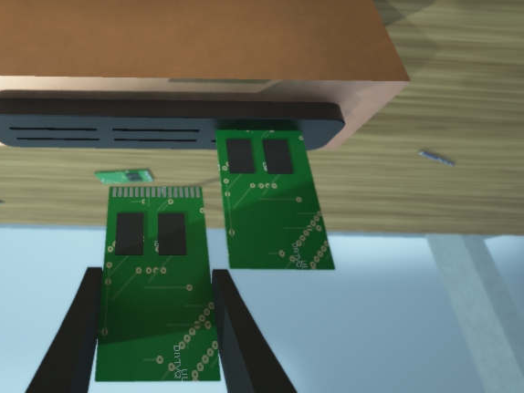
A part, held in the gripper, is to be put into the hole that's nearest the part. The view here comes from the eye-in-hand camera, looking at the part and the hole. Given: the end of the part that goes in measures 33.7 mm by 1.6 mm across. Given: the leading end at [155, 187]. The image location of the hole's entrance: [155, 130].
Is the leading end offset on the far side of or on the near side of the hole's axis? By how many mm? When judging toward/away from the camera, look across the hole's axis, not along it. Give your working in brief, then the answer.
Leading end at [155, 187], hole at [155, 130]
Gap along the axis ≈ 21.5 mm
Pushed straight in, it lands at [155, 133]
Its miss has a component of 2.8 px to the far side
Scale that way ≈ 1.07 px/mm
Offset = 2.8 / 1.07 = 2.6 mm
So: 2.6 mm to the far side
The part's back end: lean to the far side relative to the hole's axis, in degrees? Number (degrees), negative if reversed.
-7
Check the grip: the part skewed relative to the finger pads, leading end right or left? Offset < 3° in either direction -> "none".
none
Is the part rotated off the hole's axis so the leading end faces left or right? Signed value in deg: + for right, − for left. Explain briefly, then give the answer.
Leading end at [155, 187]
50 mm back along its center line: [157, 363]
If it were straight, that would be at [155, 363]
The difference has a component of 2.1 px right
At about 3.56 px/mm, that's 2.1 / 3.56 = 0.6 mm
Its back end leans asin(0.6 / 50) = 1° that way, so its leading end points left
So: -1
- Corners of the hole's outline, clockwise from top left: [112, 128], [199, 129], [199, 132], [112, 130]
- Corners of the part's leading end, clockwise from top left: [109, 186], [201, 186], [201, 188], [109, 188]
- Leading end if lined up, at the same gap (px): [155, 185]
